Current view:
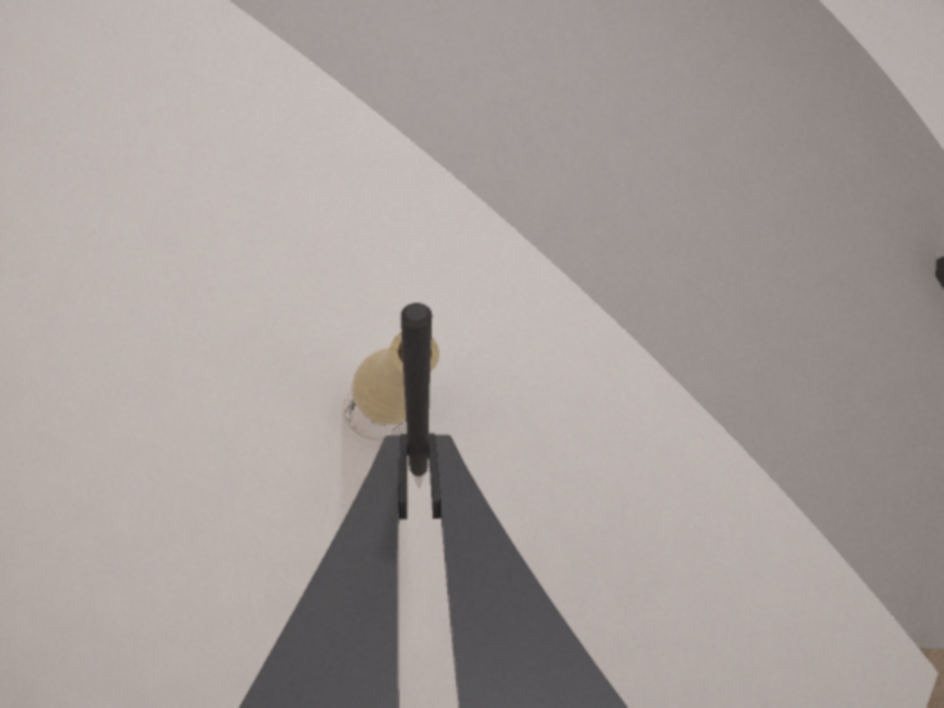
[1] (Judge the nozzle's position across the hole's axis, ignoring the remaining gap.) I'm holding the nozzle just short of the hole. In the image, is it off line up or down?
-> down

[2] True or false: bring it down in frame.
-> False

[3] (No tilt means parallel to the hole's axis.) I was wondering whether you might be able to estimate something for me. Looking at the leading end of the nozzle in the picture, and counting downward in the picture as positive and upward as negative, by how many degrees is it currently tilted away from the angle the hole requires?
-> +15°

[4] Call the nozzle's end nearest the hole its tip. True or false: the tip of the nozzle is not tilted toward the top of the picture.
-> True

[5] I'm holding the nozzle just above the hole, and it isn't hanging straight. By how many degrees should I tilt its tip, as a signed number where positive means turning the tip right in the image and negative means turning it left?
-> -13°

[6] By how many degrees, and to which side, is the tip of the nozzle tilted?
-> 13° to the right

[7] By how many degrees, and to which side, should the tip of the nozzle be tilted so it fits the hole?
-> 13° to the left
